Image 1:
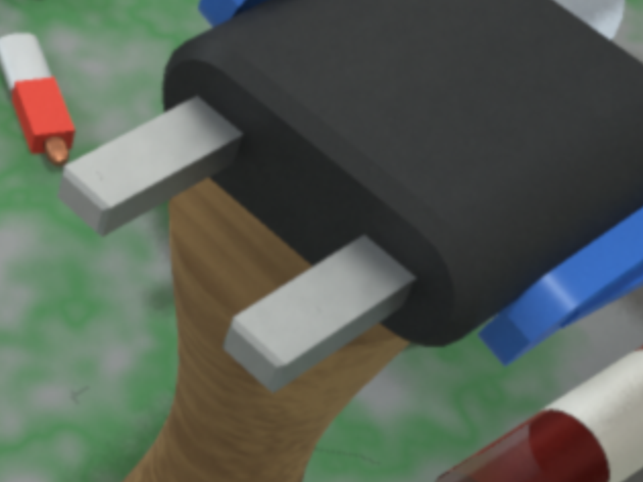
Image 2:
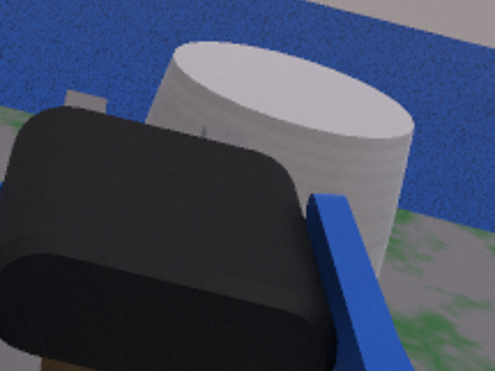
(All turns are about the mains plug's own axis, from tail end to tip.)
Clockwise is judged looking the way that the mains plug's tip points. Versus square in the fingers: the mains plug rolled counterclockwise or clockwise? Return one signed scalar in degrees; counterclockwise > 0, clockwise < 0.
-13
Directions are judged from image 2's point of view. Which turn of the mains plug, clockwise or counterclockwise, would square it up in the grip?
counterclockwise
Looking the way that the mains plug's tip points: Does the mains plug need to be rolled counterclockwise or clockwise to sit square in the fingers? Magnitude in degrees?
counterclockwise, 13°
